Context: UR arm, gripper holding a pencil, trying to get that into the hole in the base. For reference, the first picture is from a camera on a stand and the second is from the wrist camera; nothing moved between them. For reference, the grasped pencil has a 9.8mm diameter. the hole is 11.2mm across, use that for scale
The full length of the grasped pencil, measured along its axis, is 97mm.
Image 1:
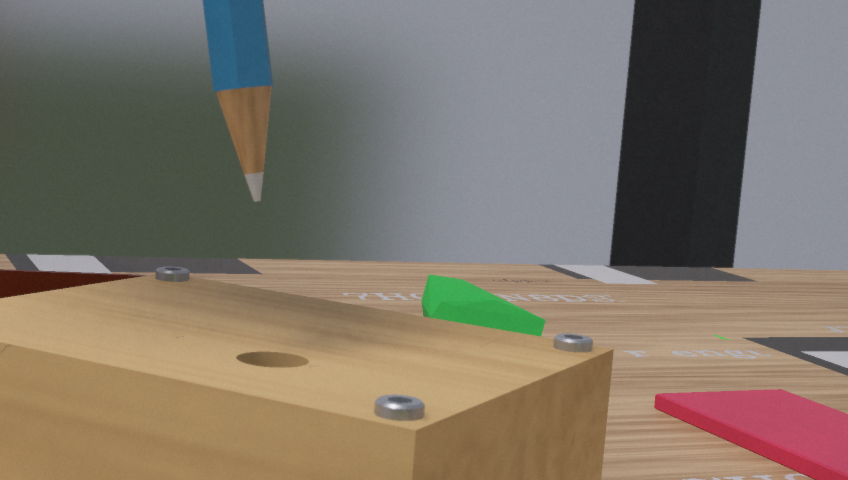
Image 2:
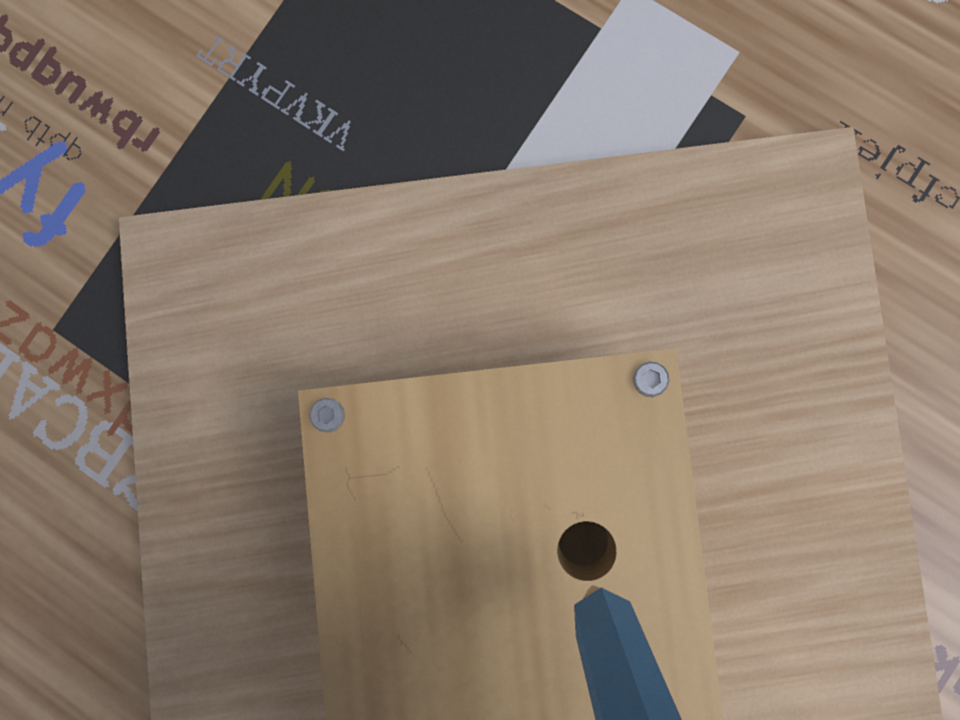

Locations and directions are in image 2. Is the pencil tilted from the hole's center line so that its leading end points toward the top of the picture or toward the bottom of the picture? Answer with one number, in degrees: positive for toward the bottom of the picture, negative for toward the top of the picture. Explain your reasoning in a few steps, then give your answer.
Leading end at x=592, y=588
50 mm back along its center line: x=630, y=700
If it were straight, that would be at x=603, y=624
The difference has a component of 77.2 px toward the bottom of the picture
At about 8.47 px/mm, that's 77.2 / 8.47 = 9.1 mm
Its tail end leans asin(9.1 / 50) = 10° that way, so its leading end points toward the top of the picture
Final answer: -10

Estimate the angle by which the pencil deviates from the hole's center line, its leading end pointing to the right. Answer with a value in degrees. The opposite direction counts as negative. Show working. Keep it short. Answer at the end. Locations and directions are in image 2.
Leading end at x=592, y=588
50 mm back along its center line: x=630, y=700
If it were straight, that would be at x=603, y=624
The difference has a component of 26.1 px to the right
At about 8.32 px/mm, that's 26.1 / 8.32 = 3.1 mm
Its tail end leans asin(3.1 / 50) = 4° that way, so its leading end points to the left
Final answer: -4

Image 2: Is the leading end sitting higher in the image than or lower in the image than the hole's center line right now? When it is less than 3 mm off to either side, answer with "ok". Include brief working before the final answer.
Leading end at x=592, y=588, hole at x=586, y=551
Gap along the axis ≈ 24.0 mm
Pushed straight in, it lands at x=589, y=576
Its miss has a component of 25.6 px toward the bottom of the picture
Scale that way ≈ 5.4 px/mm
Offset = 25.6 / 5.4 = 4.7 mm
Final answer: Lower
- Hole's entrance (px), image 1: x=272, y=359
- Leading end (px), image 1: x=257, y=201
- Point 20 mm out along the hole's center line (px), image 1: x=281, y=230
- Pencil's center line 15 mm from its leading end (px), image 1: x=245, y=103
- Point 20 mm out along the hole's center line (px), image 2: x=589, y=557
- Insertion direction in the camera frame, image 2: [0.08, 0.12, 0.99]
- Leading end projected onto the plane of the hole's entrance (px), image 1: x=247, y=354
